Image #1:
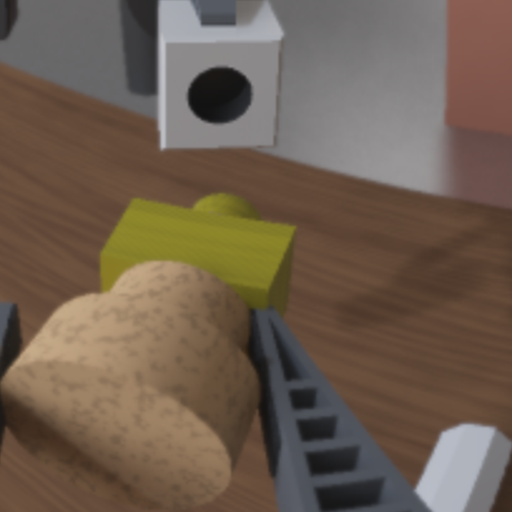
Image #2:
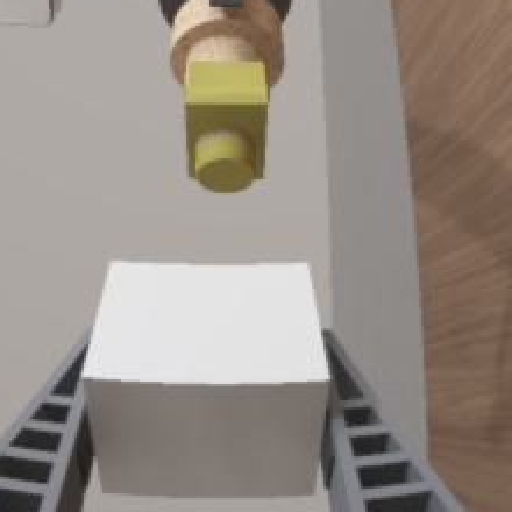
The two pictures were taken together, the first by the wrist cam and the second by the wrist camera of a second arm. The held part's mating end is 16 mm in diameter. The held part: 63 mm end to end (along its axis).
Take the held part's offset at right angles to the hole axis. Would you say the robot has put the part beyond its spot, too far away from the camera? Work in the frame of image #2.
No
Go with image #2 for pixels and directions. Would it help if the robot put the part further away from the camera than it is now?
Yes
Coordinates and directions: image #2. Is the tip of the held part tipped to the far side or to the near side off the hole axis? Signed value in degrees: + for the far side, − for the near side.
21
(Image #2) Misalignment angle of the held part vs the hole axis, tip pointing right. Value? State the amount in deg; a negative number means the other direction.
-1
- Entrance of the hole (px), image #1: (220, 95)
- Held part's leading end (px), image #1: (227, 222)
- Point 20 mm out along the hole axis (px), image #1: (227, 129)
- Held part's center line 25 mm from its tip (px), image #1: (191, 294)
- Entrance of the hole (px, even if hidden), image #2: (208, 322)
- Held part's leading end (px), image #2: (225, 176)
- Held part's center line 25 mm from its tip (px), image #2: (226, 111)
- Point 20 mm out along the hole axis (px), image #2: (210, 265)
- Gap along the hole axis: 56.1 mm
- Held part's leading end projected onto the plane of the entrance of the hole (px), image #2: (226, 311)
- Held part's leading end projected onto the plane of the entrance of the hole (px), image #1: (207, 106)
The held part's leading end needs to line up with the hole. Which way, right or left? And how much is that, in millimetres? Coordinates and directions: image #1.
3.9 mm right
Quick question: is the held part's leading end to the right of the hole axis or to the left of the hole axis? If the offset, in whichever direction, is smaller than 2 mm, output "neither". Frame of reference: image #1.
Left
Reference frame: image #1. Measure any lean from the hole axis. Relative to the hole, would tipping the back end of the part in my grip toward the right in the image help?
Yes
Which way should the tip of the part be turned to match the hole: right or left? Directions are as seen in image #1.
Left
